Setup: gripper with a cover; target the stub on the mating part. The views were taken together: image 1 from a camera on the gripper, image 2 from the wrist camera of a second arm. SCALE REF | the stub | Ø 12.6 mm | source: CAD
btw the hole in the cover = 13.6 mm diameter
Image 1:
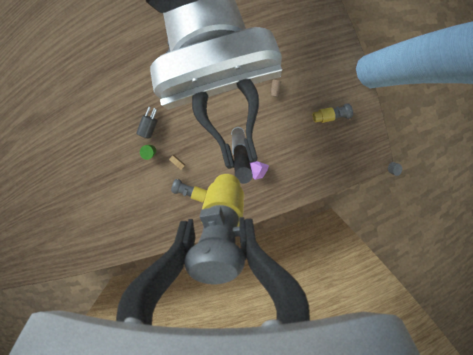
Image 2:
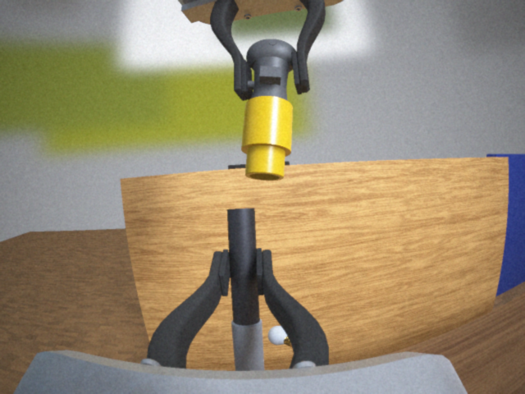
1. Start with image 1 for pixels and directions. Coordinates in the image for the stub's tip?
[243, 175]

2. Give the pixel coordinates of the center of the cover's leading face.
[227, 185]

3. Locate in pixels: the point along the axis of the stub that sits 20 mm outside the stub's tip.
[245, 188]

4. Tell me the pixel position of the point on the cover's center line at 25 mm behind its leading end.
[223, 208]

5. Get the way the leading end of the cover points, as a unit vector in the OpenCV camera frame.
[0.06, -0.48, 0.88]

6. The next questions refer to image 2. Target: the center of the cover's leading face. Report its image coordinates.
[264, 177]

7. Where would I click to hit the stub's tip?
[240, 208]

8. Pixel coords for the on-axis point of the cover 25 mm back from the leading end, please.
[267, 125]

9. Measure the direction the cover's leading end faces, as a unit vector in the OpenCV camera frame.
[-0.07, 0.99, -0.16]

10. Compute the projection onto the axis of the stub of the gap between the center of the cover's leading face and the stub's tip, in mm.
13.6

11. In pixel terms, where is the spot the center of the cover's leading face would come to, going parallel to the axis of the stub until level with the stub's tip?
[265, 207]

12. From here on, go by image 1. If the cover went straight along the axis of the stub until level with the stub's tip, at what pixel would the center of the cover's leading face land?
[227, 176]

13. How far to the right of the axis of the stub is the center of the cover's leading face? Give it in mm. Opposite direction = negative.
-11.5

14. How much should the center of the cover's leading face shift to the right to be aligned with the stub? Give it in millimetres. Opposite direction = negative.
11.5

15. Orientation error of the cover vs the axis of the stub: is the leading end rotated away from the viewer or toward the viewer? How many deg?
5° toward

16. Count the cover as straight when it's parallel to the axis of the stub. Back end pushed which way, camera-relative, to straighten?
Toward the camera.
